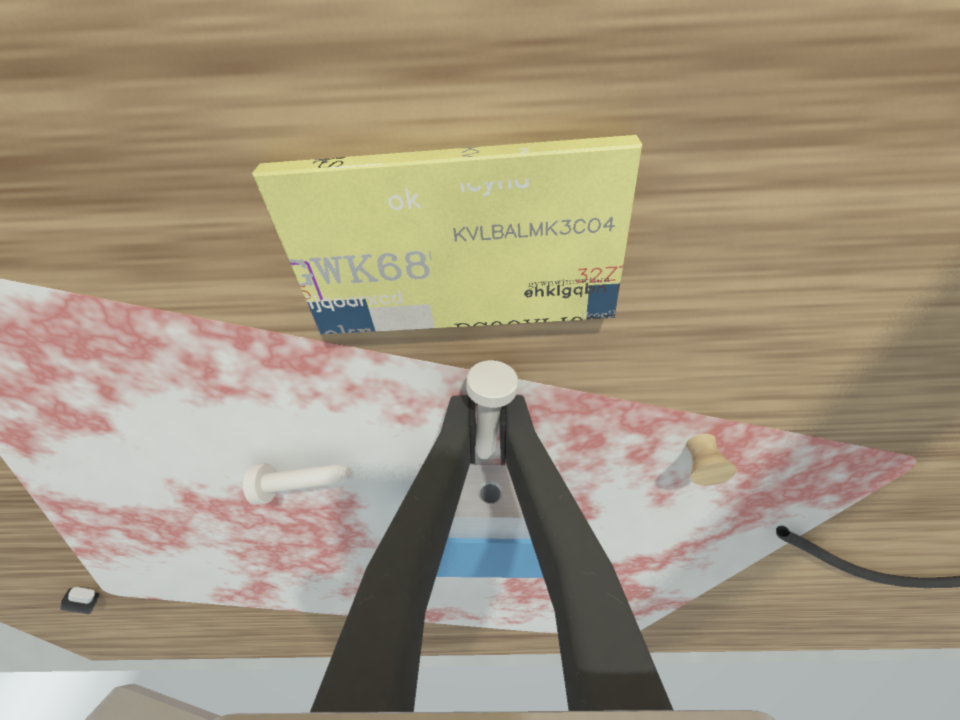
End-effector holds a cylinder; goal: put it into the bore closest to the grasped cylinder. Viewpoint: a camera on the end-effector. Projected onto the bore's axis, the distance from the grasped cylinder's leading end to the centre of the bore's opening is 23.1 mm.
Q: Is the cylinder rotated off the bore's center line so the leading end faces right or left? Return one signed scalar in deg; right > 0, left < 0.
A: -1.5
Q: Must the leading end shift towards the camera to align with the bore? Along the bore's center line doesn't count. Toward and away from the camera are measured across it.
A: Yes
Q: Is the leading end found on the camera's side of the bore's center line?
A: No
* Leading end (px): (484, 454)
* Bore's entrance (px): (490, 492)
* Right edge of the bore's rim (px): (500, 493)
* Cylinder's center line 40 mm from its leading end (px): (491, 387)
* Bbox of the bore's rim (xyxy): [480, 483, 500, 501]
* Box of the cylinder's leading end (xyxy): [478, 448, 490, 459]
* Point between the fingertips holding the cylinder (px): (487, 414)
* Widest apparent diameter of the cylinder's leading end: 12 px
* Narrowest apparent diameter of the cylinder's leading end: 10 px
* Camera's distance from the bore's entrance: 21.1 cm
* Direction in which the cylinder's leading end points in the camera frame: [-0.06, 0.72, 0.69]
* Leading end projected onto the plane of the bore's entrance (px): (482, 484)
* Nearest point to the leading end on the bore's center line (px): (493, 462)
